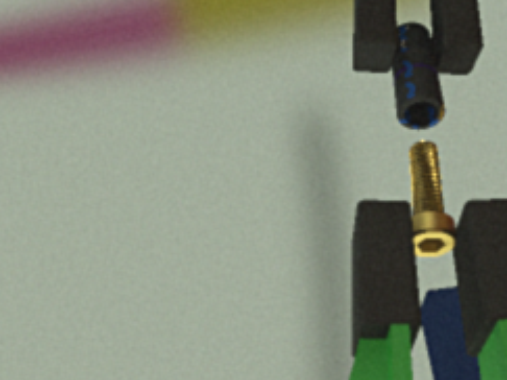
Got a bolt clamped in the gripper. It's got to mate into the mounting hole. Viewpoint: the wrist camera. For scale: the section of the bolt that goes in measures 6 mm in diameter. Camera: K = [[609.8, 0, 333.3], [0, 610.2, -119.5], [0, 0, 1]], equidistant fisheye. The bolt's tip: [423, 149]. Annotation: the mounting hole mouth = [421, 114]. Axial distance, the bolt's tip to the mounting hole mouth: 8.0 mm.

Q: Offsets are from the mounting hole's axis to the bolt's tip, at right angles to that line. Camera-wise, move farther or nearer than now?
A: Nearer
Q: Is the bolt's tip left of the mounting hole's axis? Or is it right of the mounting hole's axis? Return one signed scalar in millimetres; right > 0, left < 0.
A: -0.5
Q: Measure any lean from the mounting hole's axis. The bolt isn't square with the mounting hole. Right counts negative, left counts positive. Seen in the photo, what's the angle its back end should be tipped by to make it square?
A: -1.7°
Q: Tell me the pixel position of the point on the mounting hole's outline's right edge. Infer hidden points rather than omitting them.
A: [438, 111]
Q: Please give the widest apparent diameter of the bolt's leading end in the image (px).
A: 28 px
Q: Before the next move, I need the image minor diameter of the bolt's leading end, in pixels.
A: 19 px
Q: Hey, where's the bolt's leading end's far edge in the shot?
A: [424, 158]
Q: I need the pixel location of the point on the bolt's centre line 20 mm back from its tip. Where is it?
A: [429, 225]
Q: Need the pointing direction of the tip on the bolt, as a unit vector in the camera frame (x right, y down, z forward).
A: [0.05, -0.36, 0.93]
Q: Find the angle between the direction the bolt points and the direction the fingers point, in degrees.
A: 1.9°
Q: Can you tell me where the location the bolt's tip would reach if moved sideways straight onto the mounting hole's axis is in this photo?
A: [424, 140]
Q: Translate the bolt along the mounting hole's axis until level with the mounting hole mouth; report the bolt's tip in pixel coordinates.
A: [419, 122]
